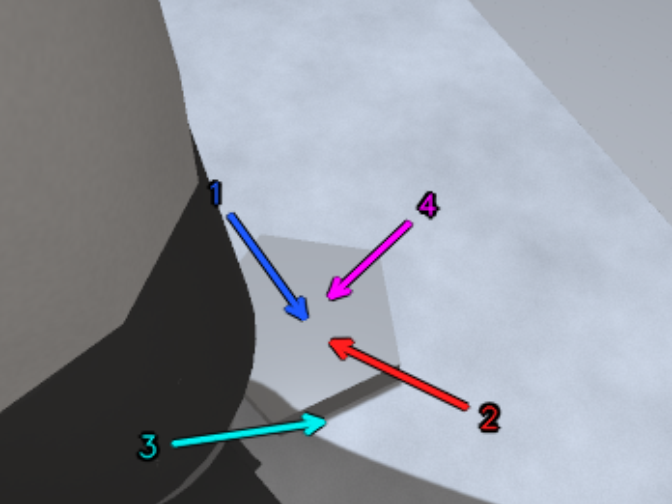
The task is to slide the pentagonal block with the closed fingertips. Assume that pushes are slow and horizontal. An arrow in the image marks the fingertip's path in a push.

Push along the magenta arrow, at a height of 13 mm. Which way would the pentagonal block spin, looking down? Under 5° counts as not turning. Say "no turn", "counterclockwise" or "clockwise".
no turn
